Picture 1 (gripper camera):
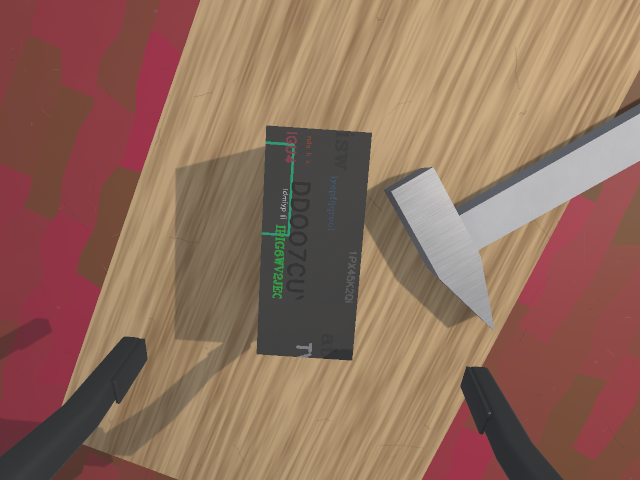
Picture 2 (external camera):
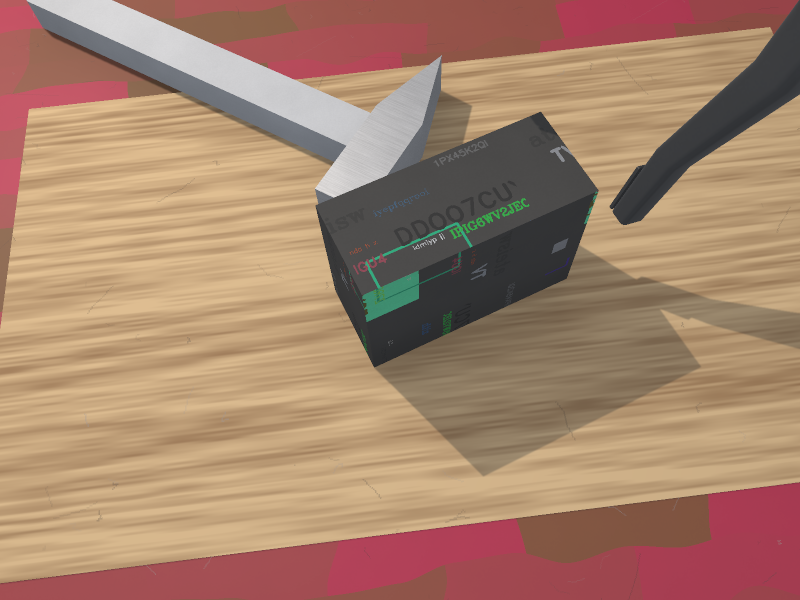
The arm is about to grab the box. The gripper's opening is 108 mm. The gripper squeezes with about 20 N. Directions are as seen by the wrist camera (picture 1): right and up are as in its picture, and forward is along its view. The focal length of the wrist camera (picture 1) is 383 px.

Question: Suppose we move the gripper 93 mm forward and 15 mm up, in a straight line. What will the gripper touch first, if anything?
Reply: Nothing
